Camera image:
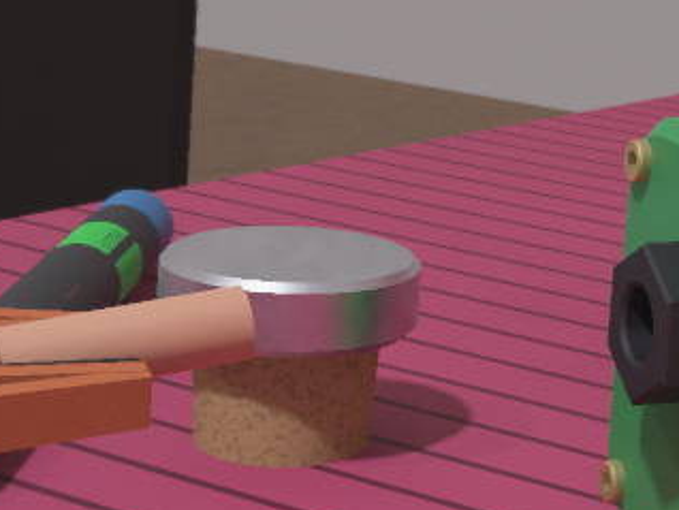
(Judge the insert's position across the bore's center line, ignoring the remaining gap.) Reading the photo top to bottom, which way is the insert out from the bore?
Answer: Toward the top
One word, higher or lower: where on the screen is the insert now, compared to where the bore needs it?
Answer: higher
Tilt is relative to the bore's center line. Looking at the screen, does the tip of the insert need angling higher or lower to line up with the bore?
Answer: Lower
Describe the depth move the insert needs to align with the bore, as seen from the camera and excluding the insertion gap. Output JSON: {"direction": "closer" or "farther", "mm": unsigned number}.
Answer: {"direction": "closer", "mm": 8.5}
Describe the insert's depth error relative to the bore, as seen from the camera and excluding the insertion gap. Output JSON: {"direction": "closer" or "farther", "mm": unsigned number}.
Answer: {"direction": "farther", "mm": 8.5}
